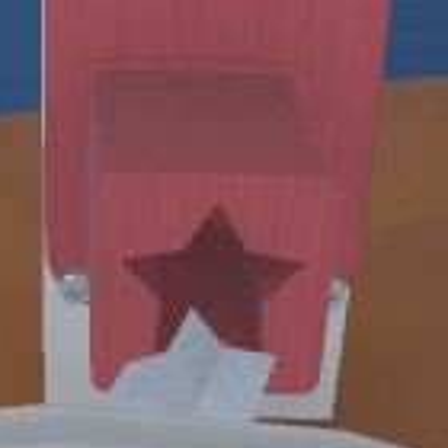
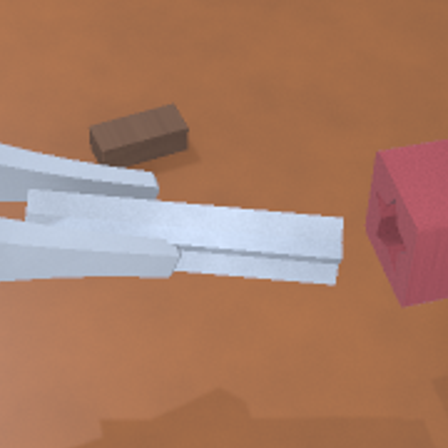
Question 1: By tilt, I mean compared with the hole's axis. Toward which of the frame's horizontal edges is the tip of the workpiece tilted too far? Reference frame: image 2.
Toward the bottom edge

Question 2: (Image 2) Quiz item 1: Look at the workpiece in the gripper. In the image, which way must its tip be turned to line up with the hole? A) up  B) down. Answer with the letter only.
A

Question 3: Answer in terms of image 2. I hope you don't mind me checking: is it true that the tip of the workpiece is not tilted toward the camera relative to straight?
No

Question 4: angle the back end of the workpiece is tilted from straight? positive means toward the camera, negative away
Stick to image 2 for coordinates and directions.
-8°

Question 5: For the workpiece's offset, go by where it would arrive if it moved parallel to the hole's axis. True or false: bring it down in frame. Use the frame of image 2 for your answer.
False

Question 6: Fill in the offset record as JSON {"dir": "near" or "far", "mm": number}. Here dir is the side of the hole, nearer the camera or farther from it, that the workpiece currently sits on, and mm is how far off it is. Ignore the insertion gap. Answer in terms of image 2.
{"dir": "far", "mm": 6.2}

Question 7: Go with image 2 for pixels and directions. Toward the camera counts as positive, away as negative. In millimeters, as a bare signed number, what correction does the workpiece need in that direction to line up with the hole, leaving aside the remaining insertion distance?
6.2

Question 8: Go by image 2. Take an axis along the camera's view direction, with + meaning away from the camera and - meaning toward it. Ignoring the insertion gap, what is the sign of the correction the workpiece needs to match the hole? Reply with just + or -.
-
